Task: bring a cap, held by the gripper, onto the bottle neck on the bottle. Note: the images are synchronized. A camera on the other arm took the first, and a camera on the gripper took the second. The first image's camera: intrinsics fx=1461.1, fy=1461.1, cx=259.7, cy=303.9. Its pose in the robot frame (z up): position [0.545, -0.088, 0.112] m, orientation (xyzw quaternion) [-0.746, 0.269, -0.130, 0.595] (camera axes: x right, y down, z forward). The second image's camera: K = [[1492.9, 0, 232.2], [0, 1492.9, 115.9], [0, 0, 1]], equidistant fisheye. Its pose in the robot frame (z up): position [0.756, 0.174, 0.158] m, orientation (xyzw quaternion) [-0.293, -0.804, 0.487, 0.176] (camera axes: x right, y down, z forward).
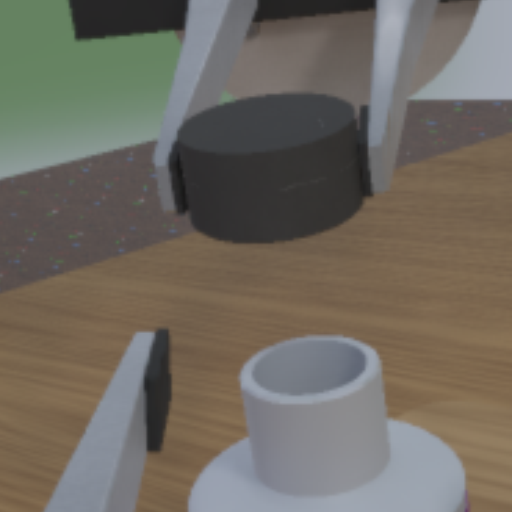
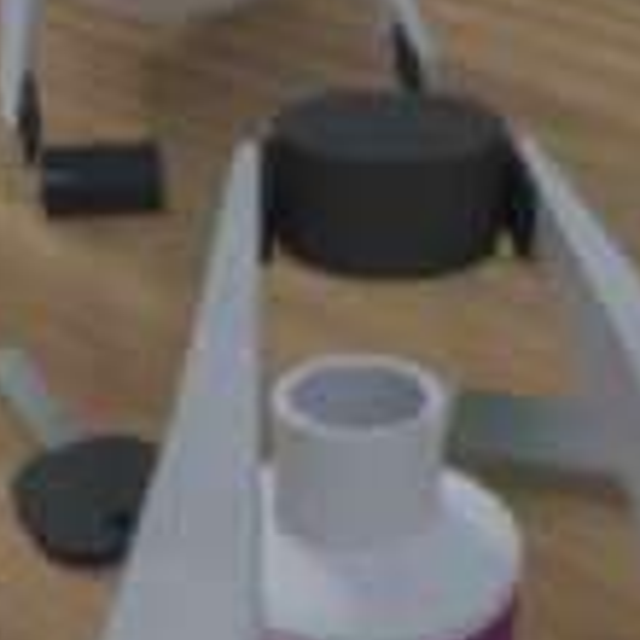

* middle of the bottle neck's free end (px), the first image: (309, 366)
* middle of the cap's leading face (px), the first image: (277, 209)
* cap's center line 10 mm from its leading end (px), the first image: (268, 142)
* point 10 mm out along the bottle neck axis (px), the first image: (301, 304)
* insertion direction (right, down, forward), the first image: [0.13, 0.90, 0.42]
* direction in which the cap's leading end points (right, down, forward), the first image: [0.13, 0.90, 0.42]
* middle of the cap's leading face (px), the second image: (387, 236)
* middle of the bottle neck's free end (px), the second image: (358, 394)
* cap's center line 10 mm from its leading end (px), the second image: (389, 149)
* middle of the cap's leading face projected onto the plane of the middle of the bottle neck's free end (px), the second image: (381, 417)
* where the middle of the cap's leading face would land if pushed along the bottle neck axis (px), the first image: (296, 349)
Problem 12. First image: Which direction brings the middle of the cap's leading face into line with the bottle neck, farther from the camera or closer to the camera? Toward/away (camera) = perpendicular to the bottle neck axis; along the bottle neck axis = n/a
closer
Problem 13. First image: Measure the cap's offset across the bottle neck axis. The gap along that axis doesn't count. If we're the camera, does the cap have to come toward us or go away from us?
toward us
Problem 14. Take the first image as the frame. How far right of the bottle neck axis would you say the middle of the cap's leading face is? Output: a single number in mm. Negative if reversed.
-1
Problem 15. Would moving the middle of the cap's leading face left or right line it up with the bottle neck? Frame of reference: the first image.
right
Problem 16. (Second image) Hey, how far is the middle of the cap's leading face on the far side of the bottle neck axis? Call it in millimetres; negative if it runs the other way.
-5
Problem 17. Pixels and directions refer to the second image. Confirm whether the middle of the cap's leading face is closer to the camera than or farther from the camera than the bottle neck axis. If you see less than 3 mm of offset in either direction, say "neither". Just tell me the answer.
closer
